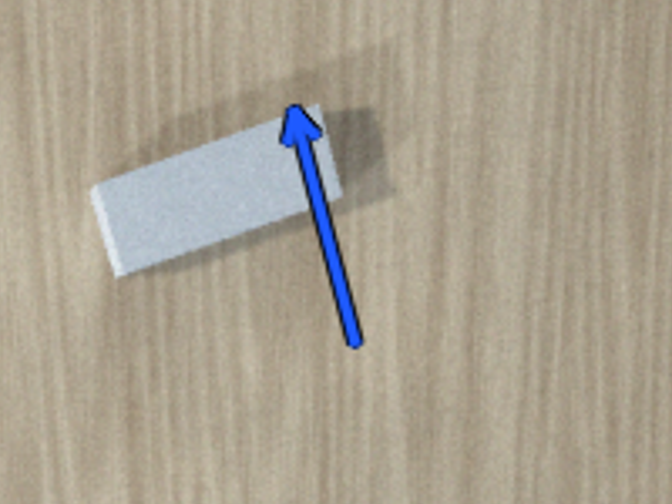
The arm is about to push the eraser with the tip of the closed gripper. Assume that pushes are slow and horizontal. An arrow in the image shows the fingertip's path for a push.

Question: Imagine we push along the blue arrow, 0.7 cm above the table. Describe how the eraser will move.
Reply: It slides, and turns counterclockwise by about 45° (seen from above).
